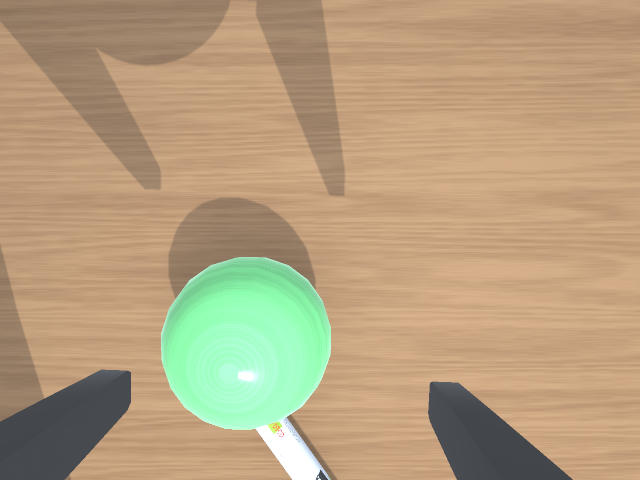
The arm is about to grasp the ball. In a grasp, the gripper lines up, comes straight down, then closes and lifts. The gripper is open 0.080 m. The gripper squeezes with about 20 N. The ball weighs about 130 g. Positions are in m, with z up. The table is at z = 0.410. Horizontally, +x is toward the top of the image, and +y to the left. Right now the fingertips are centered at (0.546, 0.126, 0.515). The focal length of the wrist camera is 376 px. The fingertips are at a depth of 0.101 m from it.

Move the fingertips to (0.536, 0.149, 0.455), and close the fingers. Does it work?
Yes

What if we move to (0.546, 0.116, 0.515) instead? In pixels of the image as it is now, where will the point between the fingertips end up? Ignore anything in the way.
(316, 392)

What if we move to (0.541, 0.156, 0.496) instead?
(193, 378)

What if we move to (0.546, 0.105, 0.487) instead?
(350, 353)
